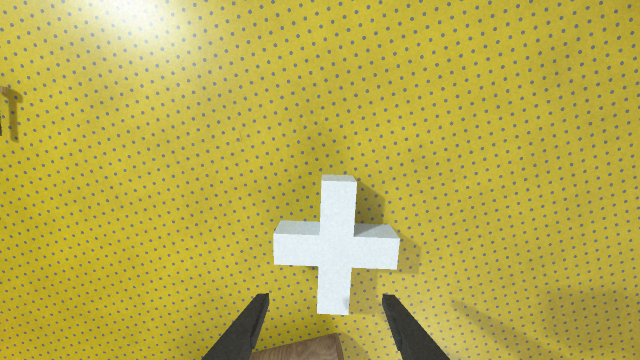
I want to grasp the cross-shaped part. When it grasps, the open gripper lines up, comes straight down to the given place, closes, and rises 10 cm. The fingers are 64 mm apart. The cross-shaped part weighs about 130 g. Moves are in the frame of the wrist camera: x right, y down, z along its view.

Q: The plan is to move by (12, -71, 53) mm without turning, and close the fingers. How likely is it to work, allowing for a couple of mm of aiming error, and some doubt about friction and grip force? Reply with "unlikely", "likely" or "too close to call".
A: too close to call

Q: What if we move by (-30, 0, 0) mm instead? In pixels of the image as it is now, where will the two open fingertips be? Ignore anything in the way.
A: (216, 298) and (328, 298)

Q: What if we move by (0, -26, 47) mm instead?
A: (282, 233) and (365, 233)

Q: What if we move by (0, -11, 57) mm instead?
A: (284, 249) and (363, 249)

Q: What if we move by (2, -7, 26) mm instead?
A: (280, 268) and (374, 269)

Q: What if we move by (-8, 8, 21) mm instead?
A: (264, 294) and (361, 294)

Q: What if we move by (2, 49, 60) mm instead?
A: (287, 319) and (364, 320)

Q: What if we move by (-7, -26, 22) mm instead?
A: (265, 241) and (361, 241)

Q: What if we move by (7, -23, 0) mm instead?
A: (280, 257) and (393, 258)
